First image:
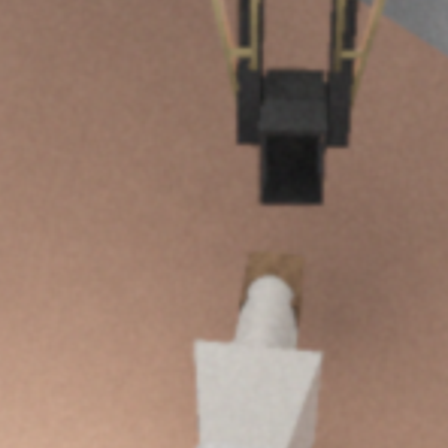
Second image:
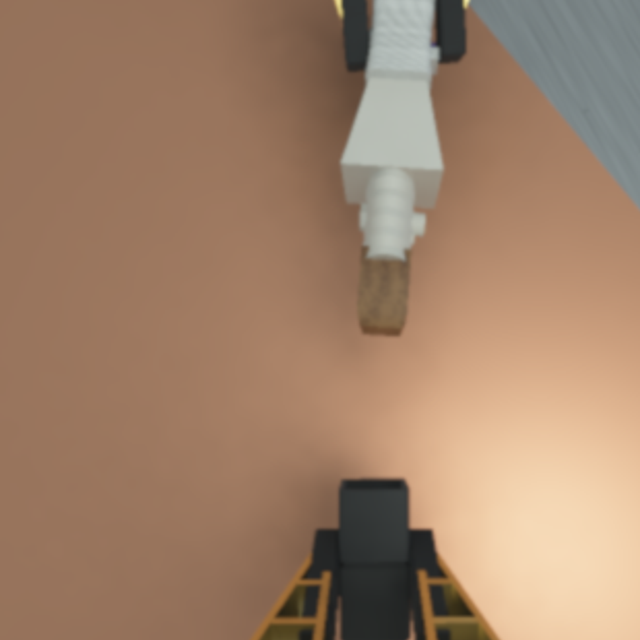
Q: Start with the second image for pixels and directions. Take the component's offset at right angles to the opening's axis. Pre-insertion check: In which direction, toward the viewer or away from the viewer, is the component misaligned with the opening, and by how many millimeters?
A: Away from the viewer, 5.9 mm

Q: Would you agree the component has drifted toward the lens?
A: No

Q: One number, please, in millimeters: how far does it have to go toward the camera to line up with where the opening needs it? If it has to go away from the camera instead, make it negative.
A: +5.9 mm

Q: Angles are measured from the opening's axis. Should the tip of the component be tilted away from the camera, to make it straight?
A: Yes

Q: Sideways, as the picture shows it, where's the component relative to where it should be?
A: Too far right

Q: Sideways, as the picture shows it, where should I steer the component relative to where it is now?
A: Further left

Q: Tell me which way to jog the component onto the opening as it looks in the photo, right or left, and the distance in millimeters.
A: Left, 2.1 millimeters

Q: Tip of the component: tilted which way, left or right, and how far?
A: 4° to the left

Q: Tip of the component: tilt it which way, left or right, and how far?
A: 4° to the right
